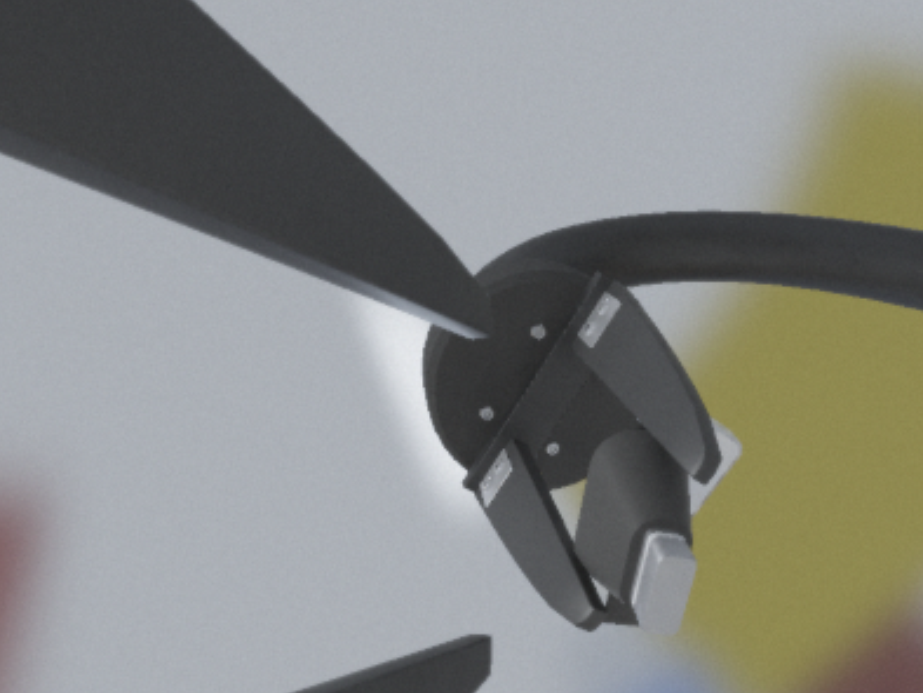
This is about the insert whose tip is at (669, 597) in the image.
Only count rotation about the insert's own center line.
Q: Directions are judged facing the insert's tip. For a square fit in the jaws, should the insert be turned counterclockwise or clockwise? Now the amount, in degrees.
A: clockwise, 23°
